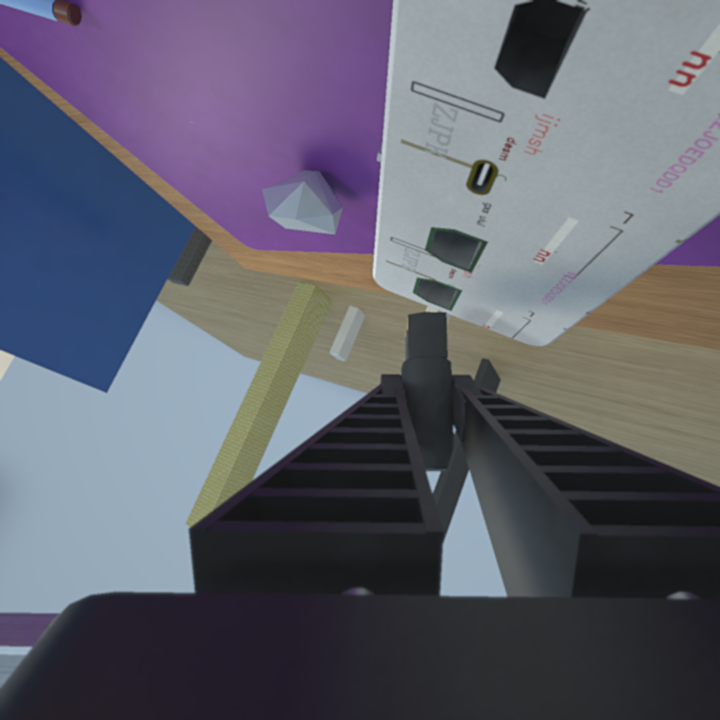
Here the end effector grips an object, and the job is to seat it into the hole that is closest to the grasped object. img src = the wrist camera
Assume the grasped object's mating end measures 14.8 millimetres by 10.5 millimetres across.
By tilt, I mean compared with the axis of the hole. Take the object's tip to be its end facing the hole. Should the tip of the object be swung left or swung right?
It should be swung right.
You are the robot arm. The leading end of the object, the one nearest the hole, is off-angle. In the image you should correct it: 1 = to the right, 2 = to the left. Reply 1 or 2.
1
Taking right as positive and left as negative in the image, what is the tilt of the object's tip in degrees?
-21°
